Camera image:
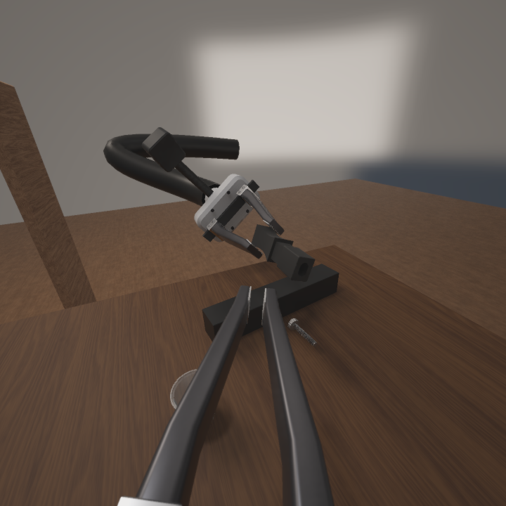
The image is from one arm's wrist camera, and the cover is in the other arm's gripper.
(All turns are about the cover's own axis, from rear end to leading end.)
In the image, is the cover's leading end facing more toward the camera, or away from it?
toward
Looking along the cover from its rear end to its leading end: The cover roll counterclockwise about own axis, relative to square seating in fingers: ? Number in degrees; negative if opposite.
-28
